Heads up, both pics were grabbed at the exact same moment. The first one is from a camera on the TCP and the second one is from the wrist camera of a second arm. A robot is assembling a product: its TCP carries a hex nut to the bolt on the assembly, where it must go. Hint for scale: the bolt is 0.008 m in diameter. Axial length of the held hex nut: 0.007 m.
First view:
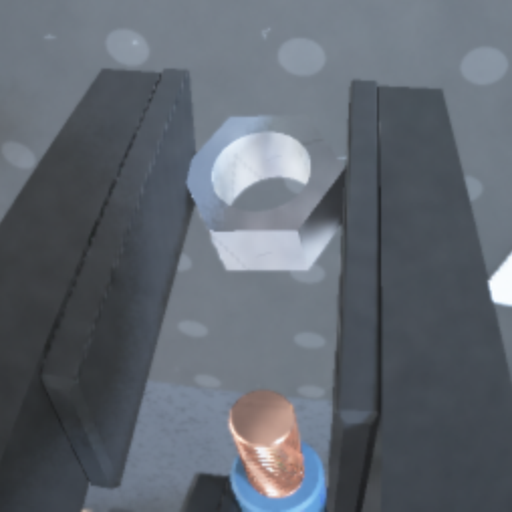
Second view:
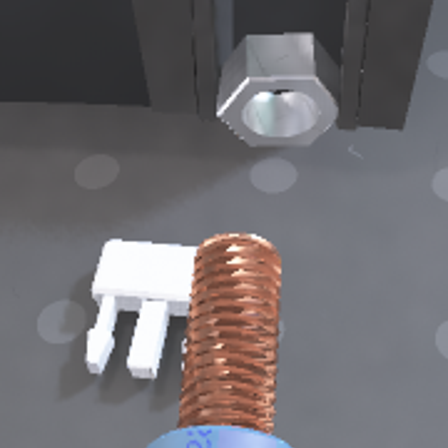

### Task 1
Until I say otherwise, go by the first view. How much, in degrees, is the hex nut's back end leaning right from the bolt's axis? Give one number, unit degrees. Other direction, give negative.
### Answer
-6
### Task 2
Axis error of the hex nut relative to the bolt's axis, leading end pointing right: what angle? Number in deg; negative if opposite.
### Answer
6
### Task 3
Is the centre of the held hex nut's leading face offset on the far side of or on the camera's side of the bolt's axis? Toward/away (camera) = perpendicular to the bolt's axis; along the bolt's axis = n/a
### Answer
far side
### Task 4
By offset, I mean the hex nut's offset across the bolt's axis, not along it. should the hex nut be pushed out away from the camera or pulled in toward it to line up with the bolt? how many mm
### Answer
pulled in toward the camera, 8 mm
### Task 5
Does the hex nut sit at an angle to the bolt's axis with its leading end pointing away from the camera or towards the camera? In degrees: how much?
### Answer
away, 5 degrees
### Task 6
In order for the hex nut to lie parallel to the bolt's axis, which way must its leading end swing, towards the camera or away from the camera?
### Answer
towards
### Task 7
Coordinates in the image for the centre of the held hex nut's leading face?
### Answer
[273, 213]
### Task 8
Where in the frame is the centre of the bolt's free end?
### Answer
[261, 417]
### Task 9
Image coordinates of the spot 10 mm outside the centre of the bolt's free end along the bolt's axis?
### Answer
[252, 378]
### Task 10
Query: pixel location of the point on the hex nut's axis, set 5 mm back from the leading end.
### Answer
[264, 182]
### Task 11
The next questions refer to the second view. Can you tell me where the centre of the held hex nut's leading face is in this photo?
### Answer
[280, 114]
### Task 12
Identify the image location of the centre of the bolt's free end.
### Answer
[238, 257]
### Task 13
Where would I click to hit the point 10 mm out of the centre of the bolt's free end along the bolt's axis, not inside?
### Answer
[244, 173]
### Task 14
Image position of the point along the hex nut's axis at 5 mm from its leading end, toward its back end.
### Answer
[279, 81]
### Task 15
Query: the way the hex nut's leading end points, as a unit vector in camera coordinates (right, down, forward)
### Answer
[0.05, 0.94, -0.33]
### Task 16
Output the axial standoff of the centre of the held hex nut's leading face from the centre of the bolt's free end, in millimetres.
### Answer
27 mm
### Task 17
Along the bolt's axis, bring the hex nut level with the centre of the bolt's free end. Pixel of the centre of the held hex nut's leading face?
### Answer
[270, 311]
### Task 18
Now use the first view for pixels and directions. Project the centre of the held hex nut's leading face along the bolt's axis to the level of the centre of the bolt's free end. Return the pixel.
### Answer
[292, 355]
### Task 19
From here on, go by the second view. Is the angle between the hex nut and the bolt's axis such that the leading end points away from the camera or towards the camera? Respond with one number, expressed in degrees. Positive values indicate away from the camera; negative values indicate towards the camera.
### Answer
6
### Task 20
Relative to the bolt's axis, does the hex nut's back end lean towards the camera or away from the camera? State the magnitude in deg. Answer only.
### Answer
towards, 6 degrees
